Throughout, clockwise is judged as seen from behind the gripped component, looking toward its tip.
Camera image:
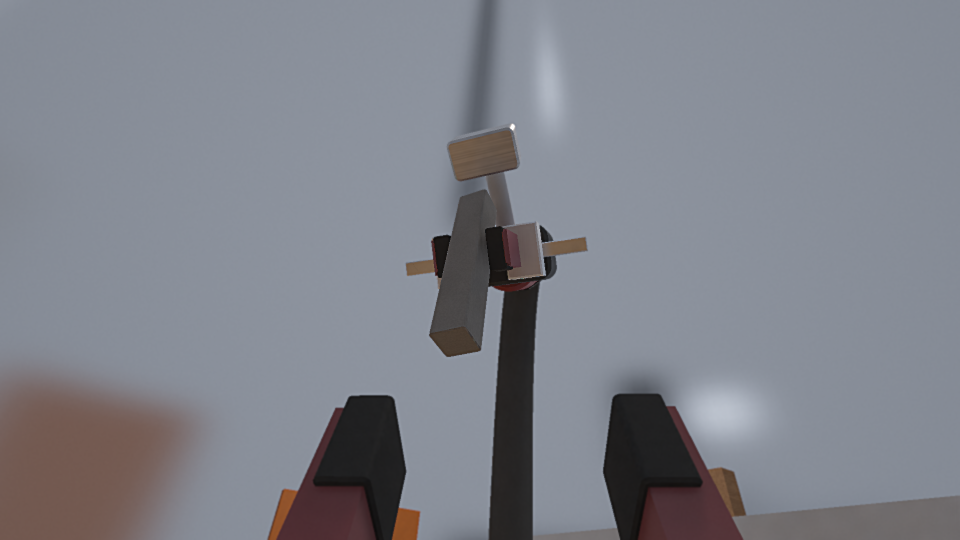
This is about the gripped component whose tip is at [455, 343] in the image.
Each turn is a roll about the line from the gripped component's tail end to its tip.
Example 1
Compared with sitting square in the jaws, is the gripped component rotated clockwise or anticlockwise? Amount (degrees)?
9° clockwise
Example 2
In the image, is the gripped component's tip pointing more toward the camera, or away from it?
Toward
